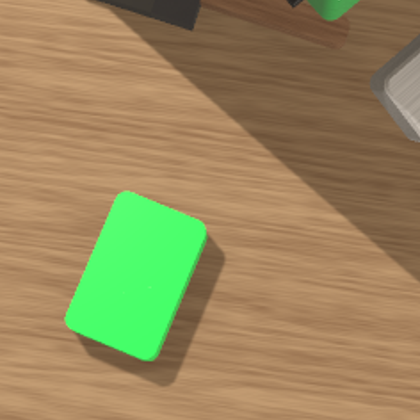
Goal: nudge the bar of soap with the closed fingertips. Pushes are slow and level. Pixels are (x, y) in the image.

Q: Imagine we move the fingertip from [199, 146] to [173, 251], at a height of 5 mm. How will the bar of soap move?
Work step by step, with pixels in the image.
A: In the image, it goes mostly down.
The center of mass is at [137, 277].
The push's line passes right of the center of mass.
Pushing down, right of the center of mass, turns it clockwise.
Answer: It slides, and turns clockwise by about 15° (seen from above).
